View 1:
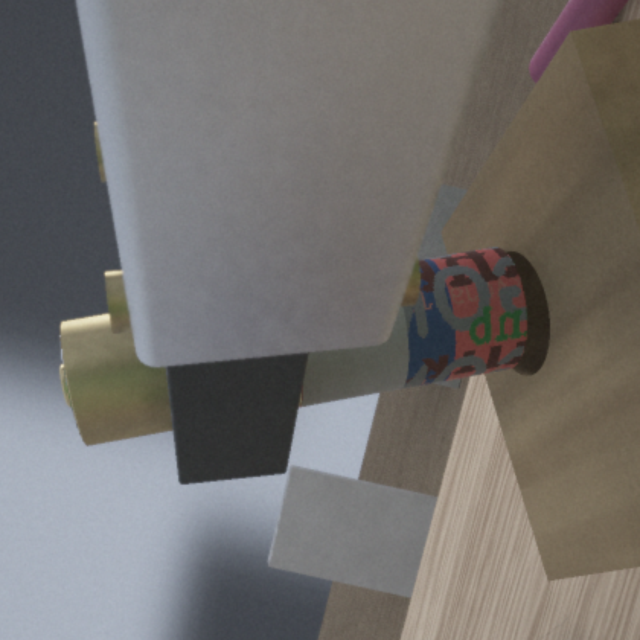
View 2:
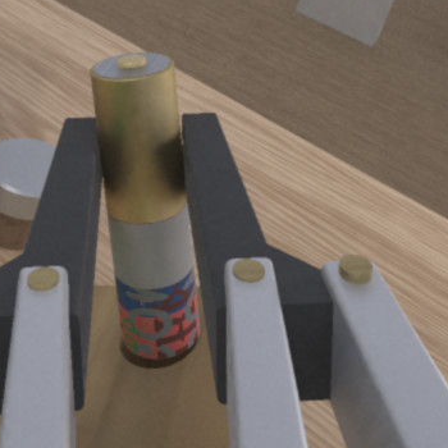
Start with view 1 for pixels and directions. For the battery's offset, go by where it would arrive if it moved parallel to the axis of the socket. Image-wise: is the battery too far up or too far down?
Too far up
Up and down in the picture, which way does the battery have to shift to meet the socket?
Down
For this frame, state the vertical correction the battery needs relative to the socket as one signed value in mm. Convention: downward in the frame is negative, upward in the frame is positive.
-1.4 mm
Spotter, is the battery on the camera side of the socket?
Yes
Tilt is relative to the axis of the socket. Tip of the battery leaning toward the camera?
Yes
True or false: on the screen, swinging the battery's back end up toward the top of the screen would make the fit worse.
True
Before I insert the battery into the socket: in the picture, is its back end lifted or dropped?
Lifted
